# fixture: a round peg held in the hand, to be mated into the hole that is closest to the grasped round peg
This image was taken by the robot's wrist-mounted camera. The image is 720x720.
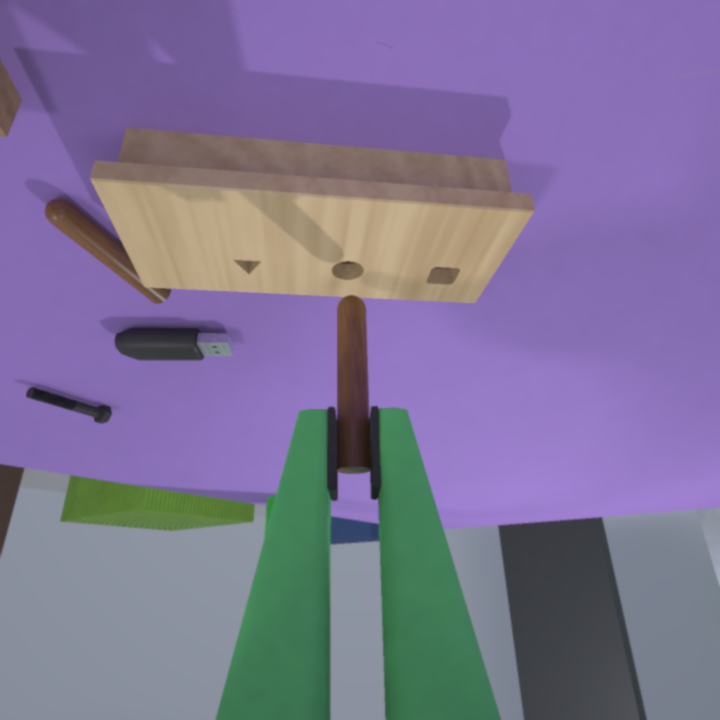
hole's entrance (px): (347, 270)
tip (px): (351, 297)
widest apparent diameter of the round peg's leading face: 13 px
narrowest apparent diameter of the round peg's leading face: 7 px
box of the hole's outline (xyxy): [331, 261, 363, 279]
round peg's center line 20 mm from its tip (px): (352, 367)
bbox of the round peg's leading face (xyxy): [344, 293, 358, 300]
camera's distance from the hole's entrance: 13.2 cm
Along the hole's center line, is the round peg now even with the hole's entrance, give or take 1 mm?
no
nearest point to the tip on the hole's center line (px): (348, 295)
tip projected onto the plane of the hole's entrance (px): (350, 272)
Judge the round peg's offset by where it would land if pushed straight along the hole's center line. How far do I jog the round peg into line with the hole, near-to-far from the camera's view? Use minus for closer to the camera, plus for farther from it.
-1 mm
